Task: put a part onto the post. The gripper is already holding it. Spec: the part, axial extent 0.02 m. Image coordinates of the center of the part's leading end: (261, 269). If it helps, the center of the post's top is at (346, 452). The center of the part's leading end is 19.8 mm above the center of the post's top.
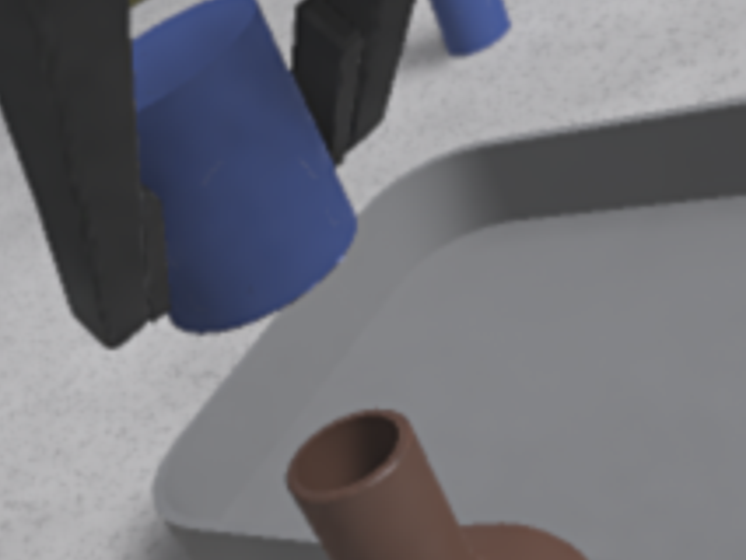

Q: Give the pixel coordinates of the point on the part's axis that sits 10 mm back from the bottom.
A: (209, 171)
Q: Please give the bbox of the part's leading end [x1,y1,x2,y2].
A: [170, 203, 358, 337]
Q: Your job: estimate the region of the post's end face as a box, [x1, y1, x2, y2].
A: [284, 406, 411, 500]
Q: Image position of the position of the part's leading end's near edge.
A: (283, 310)
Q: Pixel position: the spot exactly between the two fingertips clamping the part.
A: (228, 223)
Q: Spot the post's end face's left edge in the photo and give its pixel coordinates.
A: (286, 485)
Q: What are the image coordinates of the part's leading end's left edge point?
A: (171, 322)
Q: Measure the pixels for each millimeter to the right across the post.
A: 10.6
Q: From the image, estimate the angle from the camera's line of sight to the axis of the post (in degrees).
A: 57.1
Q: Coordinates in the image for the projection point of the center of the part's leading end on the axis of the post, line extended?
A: (257, 284)
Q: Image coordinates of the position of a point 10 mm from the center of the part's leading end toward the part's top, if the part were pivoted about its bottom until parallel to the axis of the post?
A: (210, 170)
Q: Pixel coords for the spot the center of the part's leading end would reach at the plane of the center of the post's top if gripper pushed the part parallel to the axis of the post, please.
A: (349, 436)
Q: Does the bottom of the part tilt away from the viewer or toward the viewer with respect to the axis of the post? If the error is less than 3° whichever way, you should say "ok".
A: ok
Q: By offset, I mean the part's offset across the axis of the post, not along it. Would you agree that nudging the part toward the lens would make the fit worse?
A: No
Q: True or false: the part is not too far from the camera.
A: False
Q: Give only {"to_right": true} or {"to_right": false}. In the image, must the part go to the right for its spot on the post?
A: {"to_right": false}
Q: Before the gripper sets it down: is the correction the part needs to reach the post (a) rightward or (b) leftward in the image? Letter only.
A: b
